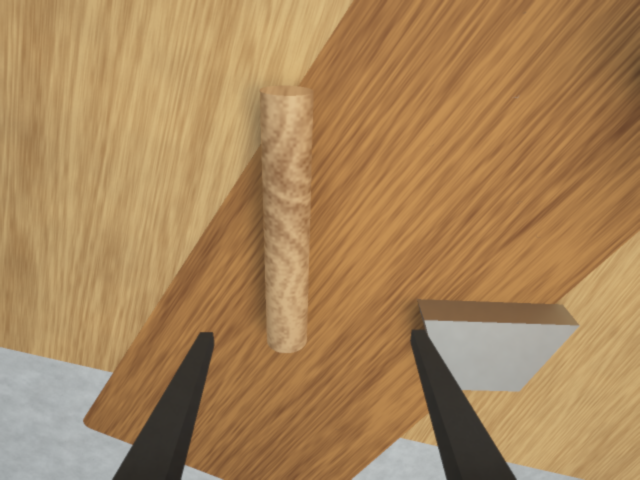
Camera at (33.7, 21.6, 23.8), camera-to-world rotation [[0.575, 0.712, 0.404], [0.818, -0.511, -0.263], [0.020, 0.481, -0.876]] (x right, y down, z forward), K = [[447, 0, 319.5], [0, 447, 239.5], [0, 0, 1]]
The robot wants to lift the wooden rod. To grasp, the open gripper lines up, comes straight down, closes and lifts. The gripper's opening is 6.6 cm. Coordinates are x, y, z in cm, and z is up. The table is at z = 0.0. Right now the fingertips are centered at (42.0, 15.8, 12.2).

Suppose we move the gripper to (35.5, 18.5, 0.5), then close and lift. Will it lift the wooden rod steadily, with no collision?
No.

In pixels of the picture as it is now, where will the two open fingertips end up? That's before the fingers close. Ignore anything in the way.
(211, 69) and (345, 69)

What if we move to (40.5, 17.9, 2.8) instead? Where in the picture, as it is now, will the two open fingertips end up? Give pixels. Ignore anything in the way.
(261, 171) and (395, 170)

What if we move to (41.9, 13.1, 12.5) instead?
(150, 378) and (342, 375)

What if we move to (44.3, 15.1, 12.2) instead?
(242, 388) and (425, 385)
